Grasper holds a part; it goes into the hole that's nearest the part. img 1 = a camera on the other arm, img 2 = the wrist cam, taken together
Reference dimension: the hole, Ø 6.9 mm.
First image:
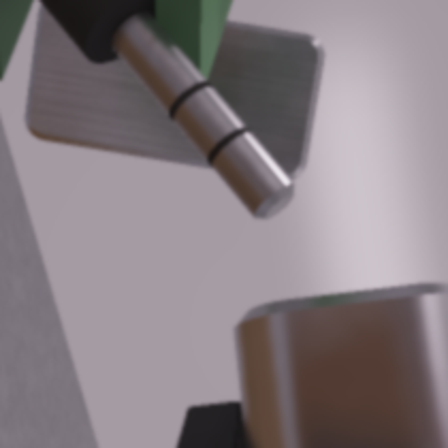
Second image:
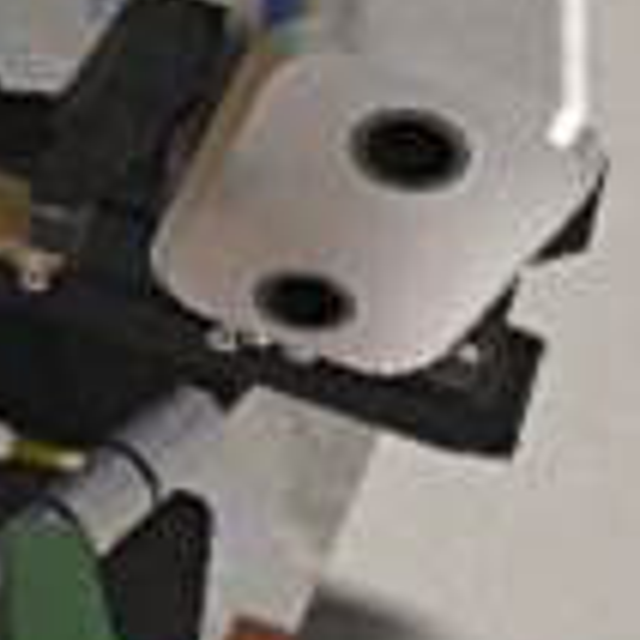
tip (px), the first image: (279, 207)
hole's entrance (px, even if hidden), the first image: (345, 303)
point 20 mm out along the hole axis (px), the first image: (325, 145)
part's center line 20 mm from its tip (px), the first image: (176, 84)
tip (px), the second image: (203, 410)
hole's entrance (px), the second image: (304, 301)
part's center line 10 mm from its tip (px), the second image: (122, 480)
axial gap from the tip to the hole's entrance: 12.2 mm
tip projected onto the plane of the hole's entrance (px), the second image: (224, 292)
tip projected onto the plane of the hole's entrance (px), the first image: (291, 306)

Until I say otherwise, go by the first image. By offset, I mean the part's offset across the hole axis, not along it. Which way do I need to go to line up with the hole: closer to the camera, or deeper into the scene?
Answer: Deeper into the scene.

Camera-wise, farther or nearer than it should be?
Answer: Nearer

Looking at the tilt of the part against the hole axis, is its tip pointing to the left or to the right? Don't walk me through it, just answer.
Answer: right

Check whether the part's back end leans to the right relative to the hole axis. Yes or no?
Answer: no
